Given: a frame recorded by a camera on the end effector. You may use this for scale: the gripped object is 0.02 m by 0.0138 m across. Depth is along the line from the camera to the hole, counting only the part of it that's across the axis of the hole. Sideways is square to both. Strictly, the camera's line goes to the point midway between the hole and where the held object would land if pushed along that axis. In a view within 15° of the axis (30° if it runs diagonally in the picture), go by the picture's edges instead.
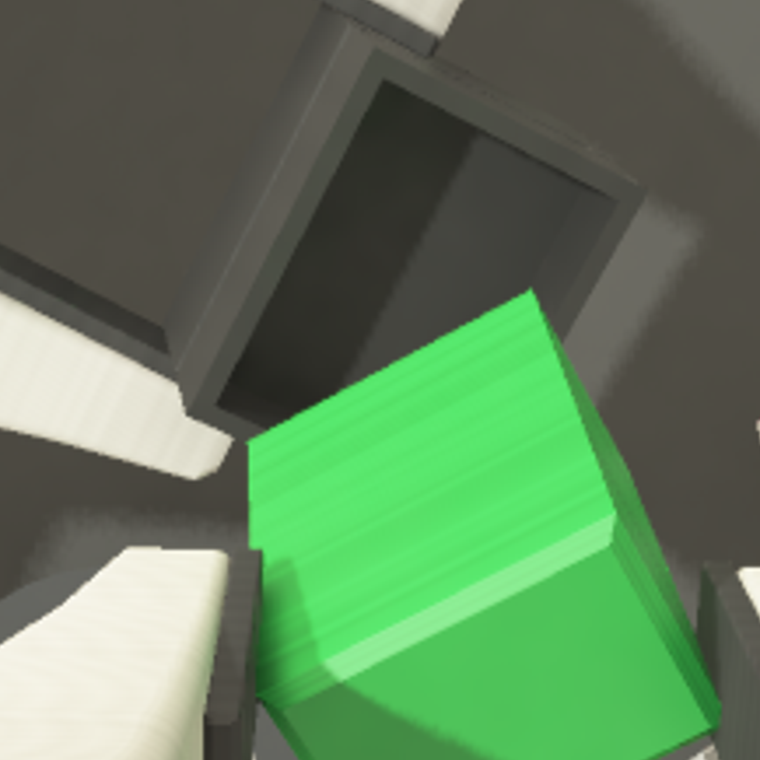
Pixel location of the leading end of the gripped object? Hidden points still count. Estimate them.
(437, 449)
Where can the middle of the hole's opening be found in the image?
(415, 304)
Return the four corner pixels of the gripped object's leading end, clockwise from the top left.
(268, 441), (522, 304), (605, 457), (358, 584)
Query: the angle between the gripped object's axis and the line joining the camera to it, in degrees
25 deg
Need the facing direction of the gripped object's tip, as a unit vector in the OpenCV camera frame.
[-0.04, -0.49, 0.87]
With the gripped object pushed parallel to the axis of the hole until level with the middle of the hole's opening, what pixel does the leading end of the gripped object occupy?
(403, 387)
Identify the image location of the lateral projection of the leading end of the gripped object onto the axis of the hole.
(451, 359)
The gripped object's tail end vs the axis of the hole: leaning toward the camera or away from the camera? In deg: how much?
away, 1 deg
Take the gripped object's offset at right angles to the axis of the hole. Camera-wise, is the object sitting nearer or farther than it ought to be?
farther
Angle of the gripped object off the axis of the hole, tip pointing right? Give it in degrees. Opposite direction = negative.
7
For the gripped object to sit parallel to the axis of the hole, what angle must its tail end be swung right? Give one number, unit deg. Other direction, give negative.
7
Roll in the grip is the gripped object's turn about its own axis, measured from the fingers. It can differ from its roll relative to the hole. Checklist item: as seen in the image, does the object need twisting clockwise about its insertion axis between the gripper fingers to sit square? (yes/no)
Yes
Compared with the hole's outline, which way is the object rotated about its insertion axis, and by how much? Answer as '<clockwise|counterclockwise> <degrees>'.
clockwise 33
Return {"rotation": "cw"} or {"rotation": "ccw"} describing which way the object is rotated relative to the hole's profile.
{"rotation": "cw"}
